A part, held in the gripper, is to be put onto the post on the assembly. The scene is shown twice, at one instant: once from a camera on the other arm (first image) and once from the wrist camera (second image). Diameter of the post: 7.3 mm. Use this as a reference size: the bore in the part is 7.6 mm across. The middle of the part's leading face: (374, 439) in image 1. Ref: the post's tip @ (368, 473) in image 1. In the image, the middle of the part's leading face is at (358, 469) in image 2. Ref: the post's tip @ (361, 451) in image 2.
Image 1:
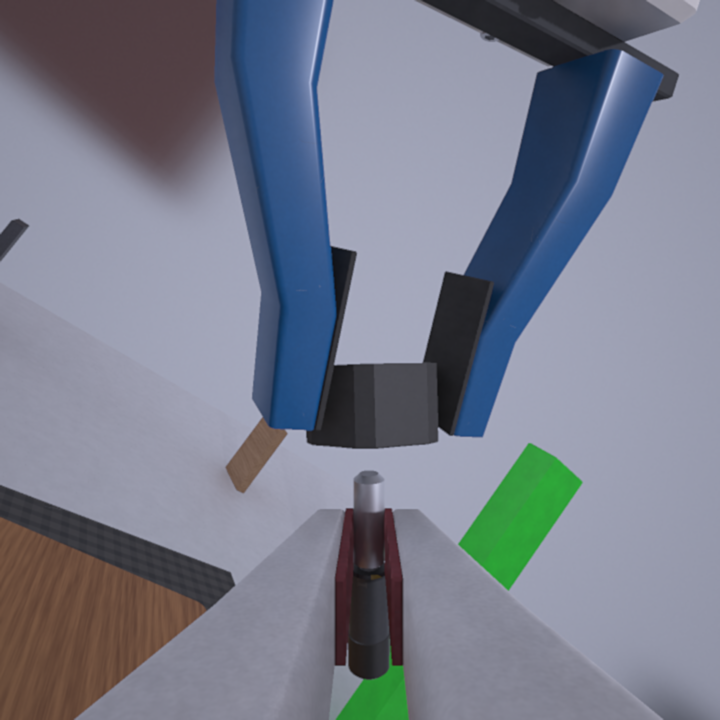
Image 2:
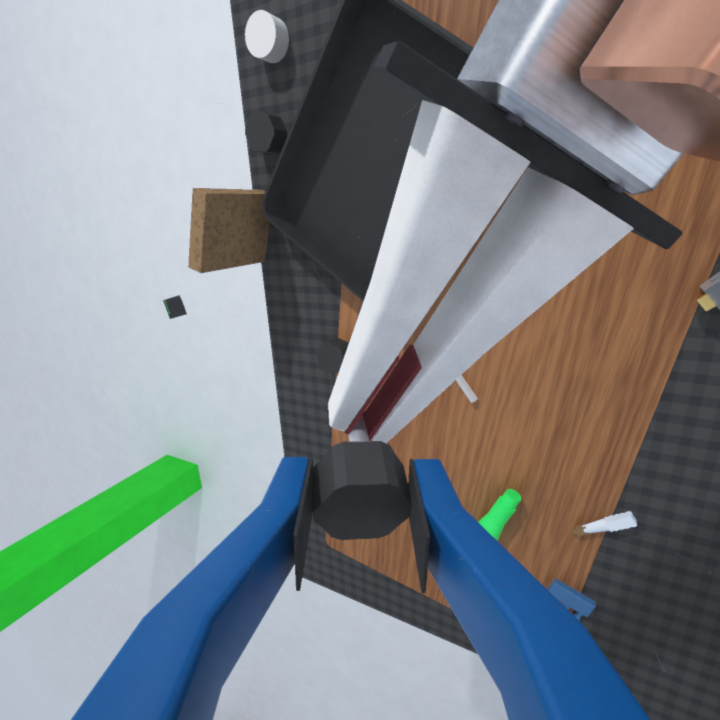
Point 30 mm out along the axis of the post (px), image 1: (368, 344)
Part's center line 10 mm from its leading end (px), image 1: (373, 397)
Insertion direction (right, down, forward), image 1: [0.00, 1.00, 0.10]
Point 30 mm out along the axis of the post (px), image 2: (375, 517)
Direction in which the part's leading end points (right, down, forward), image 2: [-0.10, -0.60, 0.79]
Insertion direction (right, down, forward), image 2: [-0.13, -0.49, 0.86]
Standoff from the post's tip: 7 mm
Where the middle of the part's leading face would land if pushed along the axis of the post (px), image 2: (355, 455)
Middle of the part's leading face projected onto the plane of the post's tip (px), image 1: (374, 469)

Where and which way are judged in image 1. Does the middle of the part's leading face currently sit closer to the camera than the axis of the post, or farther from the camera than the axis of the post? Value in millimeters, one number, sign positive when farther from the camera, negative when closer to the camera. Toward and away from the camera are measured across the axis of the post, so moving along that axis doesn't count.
3

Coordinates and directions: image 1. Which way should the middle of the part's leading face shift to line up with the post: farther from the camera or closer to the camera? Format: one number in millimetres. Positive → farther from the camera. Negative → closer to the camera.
-3

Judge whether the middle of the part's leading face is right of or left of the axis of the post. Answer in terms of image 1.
Right

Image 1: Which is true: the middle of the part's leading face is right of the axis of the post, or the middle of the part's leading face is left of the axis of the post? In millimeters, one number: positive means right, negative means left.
1

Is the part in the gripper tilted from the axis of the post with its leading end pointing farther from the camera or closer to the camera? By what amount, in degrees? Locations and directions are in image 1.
7° closer

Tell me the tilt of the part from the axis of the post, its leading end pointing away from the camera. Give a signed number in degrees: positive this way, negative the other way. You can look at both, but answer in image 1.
-7

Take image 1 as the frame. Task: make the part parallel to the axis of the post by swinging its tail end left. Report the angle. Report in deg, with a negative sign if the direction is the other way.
-1

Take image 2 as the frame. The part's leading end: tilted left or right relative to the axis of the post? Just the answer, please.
Right

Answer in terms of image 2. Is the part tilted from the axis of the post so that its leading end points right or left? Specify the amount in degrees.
3° right
